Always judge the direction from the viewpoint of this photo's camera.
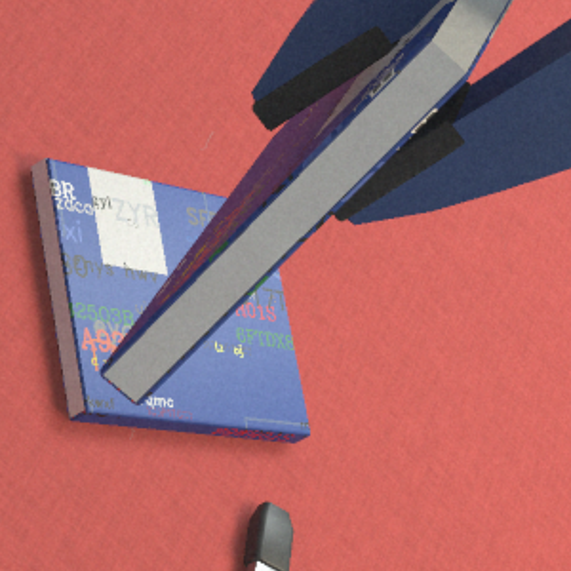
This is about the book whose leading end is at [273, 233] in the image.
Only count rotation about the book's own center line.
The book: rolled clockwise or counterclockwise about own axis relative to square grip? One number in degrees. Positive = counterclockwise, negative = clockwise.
12
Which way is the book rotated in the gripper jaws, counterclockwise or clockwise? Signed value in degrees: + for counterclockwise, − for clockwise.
12
